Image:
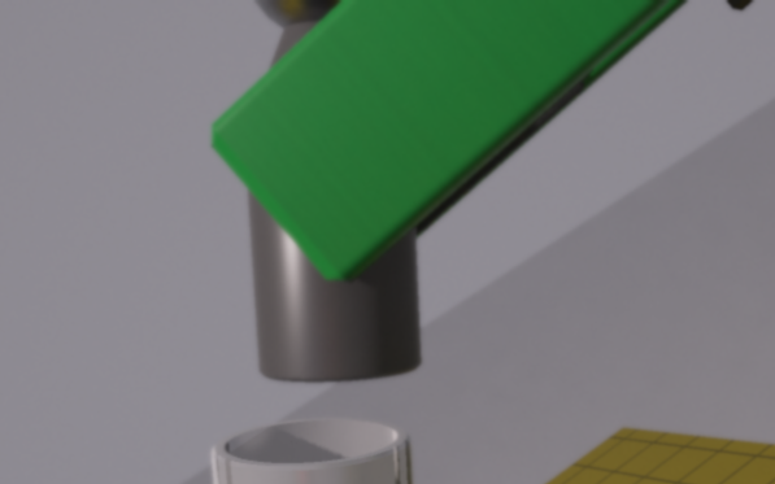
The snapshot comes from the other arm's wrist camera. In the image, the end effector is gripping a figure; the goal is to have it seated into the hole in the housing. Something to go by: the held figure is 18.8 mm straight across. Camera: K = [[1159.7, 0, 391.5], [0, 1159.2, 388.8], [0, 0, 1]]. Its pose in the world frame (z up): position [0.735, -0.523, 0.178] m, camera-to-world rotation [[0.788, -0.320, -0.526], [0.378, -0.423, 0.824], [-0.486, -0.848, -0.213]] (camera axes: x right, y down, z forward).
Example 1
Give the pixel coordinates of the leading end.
(340, 370)
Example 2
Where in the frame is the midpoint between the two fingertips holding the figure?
(304, 211)
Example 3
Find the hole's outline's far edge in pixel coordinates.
(311, 420)
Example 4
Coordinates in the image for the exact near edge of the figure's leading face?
(342, 381)
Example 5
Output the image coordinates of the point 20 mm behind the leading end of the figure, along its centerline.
(331, 195)
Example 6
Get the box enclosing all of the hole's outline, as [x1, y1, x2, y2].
[224, 419, 397, 463]
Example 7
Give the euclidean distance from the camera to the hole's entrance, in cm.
13.3 cm
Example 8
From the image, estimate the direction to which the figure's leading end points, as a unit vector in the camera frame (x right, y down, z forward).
[0.05, 0.99, 0.16]
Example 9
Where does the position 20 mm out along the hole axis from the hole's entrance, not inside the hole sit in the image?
(299, 264)
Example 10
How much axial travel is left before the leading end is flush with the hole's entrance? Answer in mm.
7 mm
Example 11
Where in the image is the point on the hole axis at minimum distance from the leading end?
(306, 377)
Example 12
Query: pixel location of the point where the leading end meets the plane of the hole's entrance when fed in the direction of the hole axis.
(344, 431)
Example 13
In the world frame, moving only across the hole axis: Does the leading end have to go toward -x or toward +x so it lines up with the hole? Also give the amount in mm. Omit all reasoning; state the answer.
1 mm -x
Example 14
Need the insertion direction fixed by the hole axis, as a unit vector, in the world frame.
[-0.38, -0.23, -0.90]
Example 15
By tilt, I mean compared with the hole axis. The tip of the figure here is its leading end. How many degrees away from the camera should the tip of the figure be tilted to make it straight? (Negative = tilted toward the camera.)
3°
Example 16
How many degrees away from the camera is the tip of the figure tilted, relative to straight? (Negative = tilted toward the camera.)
-3°
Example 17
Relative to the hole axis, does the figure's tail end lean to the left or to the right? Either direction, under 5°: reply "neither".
neither
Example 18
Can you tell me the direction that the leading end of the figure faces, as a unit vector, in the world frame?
[-0.36, -0.27, -0.89]
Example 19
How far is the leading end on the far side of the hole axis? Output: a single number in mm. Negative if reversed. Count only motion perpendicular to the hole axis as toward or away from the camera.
3
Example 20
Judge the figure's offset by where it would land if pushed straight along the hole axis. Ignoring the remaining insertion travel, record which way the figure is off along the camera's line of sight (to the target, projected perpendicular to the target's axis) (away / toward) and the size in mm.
Away, 3 mm
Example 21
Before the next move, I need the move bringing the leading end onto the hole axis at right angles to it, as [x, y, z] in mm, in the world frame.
[-1.4, -4.5, 1.7]
